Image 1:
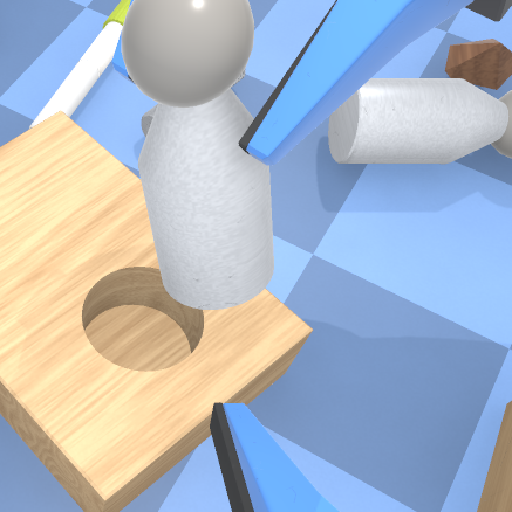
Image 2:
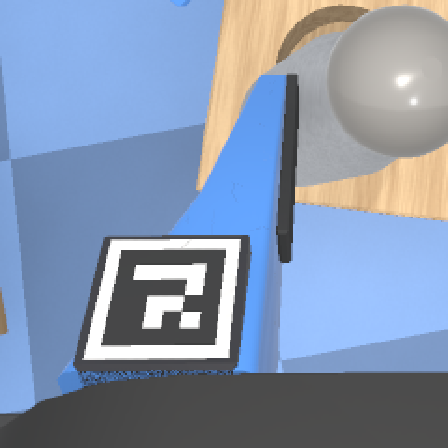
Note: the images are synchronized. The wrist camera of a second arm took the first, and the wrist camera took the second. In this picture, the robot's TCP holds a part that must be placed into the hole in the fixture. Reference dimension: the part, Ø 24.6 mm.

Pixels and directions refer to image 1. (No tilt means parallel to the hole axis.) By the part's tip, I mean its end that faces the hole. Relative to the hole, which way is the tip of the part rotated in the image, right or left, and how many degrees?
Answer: Right, 18 degrees
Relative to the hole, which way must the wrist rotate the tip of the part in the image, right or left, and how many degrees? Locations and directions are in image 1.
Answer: Left, 18 degrees
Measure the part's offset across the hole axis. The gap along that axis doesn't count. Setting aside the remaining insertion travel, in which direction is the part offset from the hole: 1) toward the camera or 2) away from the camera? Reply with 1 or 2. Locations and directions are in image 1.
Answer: 2
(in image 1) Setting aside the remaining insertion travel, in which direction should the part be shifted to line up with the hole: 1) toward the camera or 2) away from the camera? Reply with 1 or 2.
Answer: 1
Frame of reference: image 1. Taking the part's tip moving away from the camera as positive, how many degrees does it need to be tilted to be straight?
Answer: 7°
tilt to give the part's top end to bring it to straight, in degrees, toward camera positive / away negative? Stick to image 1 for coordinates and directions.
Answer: +7°
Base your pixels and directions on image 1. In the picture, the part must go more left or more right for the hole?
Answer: More left
